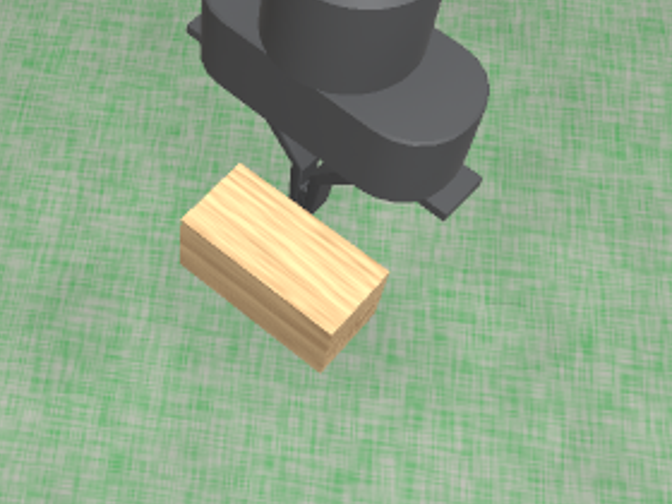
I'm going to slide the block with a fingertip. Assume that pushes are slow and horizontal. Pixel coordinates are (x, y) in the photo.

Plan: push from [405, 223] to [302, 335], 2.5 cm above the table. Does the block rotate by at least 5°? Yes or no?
Yes
